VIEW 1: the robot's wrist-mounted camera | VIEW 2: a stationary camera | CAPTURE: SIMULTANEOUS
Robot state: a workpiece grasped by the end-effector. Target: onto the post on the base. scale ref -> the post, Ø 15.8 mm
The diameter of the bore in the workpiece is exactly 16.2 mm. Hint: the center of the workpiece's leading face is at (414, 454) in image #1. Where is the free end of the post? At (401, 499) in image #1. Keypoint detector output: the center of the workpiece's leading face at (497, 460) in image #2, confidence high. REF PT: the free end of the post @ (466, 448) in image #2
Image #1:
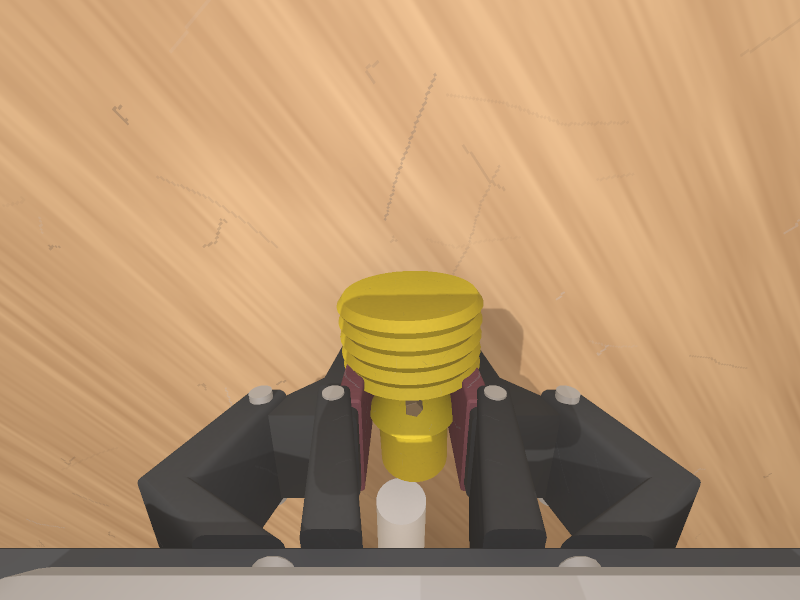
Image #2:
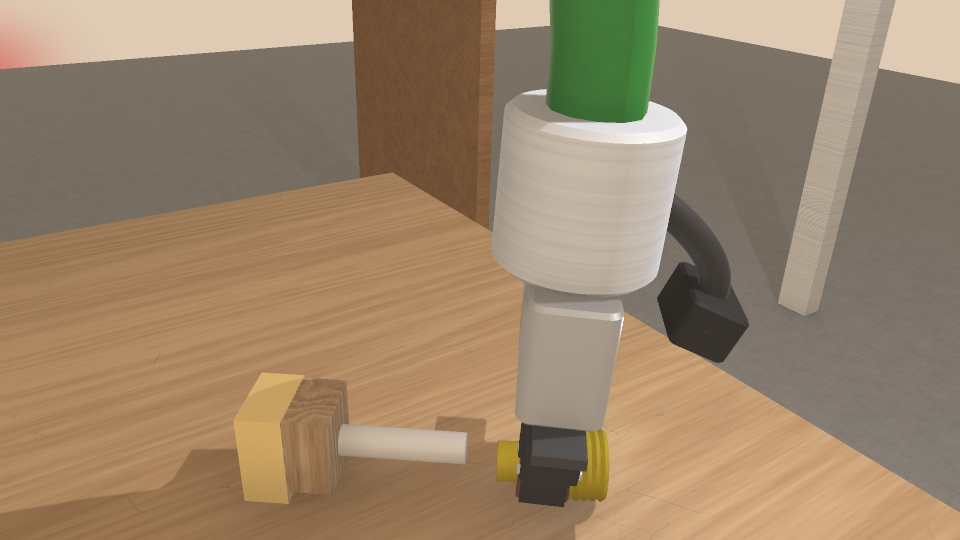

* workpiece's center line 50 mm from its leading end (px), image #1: (409, 304)
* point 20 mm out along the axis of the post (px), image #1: (401, 452)
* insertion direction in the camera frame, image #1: [0.00, 0.92, 0.38]
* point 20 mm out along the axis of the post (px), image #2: (505, 451)
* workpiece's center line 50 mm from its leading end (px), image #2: (597, 464)
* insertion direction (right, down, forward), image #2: [-1.00, -0.06, 0.06]
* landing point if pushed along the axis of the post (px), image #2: (465, 458)
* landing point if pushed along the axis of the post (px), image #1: (413, 490)
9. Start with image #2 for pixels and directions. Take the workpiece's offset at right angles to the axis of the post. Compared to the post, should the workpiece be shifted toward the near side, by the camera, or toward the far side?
Toward the far side, 1.1 mm.
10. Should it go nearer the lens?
No
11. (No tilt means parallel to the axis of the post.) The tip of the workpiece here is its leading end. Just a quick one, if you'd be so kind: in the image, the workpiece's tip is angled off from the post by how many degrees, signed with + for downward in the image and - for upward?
+2°
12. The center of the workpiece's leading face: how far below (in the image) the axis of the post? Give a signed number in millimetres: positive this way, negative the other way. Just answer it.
+4.9
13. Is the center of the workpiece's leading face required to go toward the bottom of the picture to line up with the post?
no
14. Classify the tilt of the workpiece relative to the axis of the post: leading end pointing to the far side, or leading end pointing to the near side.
near side
